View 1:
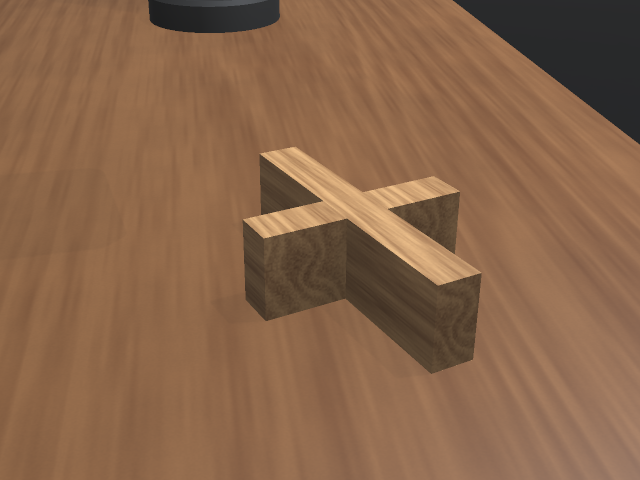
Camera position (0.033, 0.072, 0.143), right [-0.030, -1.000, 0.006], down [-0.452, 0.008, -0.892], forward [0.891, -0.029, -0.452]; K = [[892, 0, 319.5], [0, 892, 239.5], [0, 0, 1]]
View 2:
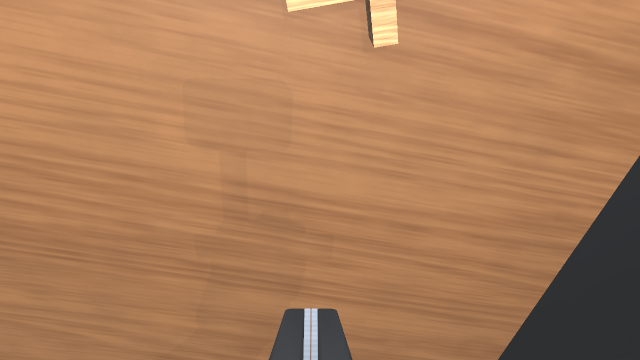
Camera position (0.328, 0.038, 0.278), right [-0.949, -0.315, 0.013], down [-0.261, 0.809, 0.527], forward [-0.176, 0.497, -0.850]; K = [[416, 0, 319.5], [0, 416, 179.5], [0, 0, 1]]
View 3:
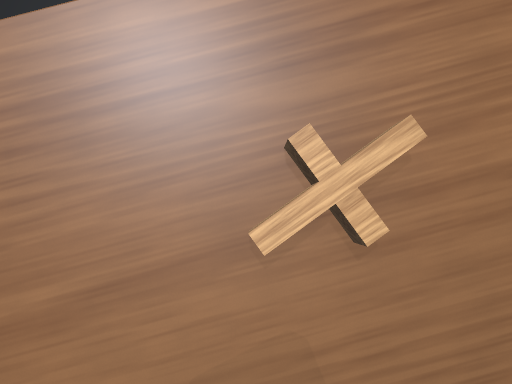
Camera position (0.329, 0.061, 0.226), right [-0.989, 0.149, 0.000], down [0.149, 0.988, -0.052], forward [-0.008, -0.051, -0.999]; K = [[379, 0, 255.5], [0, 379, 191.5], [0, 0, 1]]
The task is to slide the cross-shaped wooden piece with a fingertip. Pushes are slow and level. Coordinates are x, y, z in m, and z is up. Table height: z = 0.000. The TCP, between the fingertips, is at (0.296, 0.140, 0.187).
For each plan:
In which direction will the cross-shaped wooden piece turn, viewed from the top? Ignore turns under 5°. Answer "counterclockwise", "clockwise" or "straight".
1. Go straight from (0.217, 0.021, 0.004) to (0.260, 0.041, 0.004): straight
